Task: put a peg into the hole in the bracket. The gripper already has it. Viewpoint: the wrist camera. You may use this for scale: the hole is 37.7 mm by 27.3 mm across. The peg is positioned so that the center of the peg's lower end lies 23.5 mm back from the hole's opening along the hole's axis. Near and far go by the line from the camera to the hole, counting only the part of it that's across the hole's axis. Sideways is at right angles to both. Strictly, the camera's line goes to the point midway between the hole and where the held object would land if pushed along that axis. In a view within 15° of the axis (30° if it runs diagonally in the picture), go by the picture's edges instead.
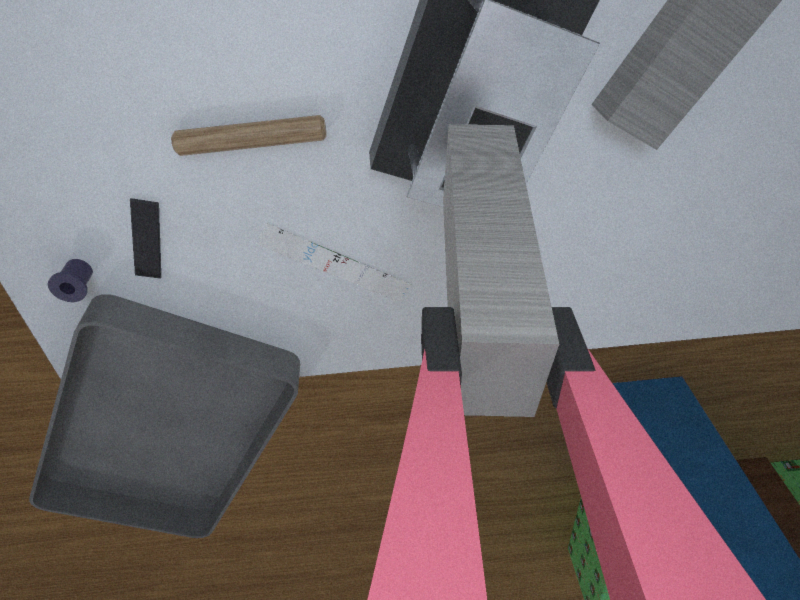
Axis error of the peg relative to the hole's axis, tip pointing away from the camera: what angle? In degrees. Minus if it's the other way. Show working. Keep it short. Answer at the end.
If it were straight, the peg would be seen about 28° from end-on
It's seen about 34° from end-on
Its rear end leans 34 - 28 = 6° further from the camera, so its tip points nearer to the camera
So: -6

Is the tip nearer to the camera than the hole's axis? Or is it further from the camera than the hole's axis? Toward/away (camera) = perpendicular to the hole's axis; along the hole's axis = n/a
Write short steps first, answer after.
Tip at (476, 164), hole at (486, 158)
Gap along the axis ≈ 23.5 mm
Pushed straight in, it lands at (466, 140)
Its miss has a component of 25.4 px nearer to the camera
Scale that way ≈ 2.11 px/mm
Offset = 25.4 / 2.11 = 12.0 mm
So: Nearer

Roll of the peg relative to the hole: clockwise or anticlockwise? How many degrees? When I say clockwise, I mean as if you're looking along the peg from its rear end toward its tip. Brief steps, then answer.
Across its tip, its midline runs from (445, 163) to (507, 165)
Matched to the hole, that would run from (448, 155) to (503, 173)
So it's rolled about 19° anticlockwise
So: Anticlockwise, 19 deg

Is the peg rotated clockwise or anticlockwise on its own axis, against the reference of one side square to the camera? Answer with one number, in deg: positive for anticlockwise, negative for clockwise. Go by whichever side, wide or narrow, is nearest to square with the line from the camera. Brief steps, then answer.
Across its tip, its midline runs from (445, 163) to (507, 165)
Square to the camera, that would run from (445, 168) to (507, 159)
So it's rolled about 11° clockwise
So: -11

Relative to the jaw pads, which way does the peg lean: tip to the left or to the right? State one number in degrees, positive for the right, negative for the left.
1

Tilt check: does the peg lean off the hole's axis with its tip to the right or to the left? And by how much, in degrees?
Right, 9 deg

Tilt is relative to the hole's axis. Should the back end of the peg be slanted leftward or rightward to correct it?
It should be slanted rightward.
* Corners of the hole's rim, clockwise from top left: (475, 108), (534, 127), (495, 203), (441, 187)
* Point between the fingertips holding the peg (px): (494, 324)
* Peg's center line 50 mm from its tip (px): (486, 250)
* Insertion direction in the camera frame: [-0.08, -0.62, 0.78]
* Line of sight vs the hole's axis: 28 deg
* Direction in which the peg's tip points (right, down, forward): [0.03, -0.74, 0.68]
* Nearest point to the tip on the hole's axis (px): (497, 183)
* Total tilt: 11 deg
